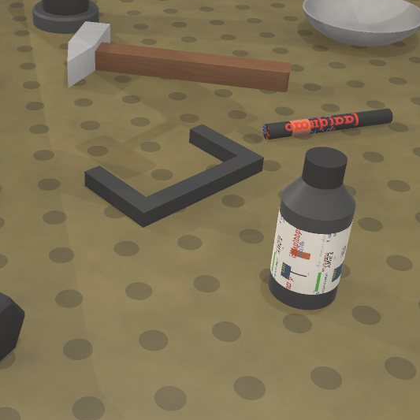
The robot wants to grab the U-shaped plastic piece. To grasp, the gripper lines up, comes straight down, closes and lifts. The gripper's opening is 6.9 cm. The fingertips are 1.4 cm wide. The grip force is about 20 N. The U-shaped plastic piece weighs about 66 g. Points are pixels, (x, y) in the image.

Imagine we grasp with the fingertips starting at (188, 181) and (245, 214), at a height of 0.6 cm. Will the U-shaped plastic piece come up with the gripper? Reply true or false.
true
